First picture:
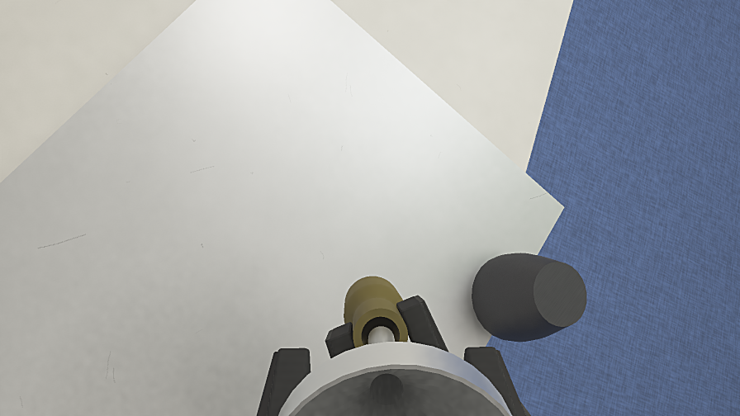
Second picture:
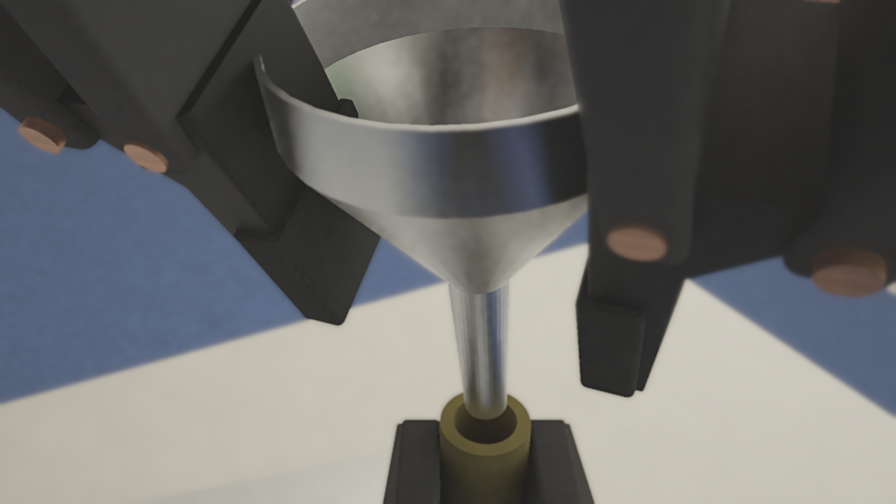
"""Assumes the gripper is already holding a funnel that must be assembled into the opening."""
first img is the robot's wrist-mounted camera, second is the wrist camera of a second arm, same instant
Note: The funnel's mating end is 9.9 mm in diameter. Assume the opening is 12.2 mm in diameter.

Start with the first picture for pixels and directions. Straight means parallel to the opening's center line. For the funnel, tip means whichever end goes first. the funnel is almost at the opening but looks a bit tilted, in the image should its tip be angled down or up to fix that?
its tip should be angled down.

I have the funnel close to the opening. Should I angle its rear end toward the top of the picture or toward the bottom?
Top

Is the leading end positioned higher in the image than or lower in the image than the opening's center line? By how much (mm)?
higher, 0.1 mm
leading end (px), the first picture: (381, 338)
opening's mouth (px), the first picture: (380, 336)
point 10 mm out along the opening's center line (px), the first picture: (382, 343)
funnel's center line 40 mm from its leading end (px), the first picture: (388, 404)
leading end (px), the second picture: (485, 401)
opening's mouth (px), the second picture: (485, 419)
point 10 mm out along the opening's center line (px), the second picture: (486, 380)
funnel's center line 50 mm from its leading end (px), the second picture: (472, 179)
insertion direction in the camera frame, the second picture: [0.00, 0.85, 0.52]
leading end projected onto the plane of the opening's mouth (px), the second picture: (485, 419)
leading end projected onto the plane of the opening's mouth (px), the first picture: (380, 335)
